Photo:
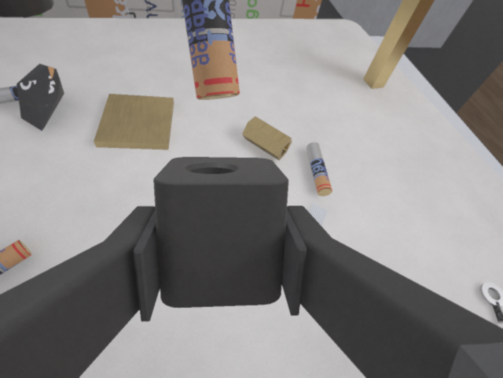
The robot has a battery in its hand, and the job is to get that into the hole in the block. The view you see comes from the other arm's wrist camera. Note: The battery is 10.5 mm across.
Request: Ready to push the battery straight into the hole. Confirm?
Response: Not yet. Swing the battery's tail end 8 degrees right and 3 degrees to the near side, pivoting on its leading end. Shift the battery 1.5 mm left and 1.0 mm to the near side. Then slide it straight in.
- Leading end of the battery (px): (218, 97)
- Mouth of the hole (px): (212, 167)
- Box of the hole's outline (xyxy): [189, 163, 235, 172]
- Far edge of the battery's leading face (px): (218, 99)
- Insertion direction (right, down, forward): [-0.03, 0.96, 0.27]
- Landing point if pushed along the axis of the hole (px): (218, 167)
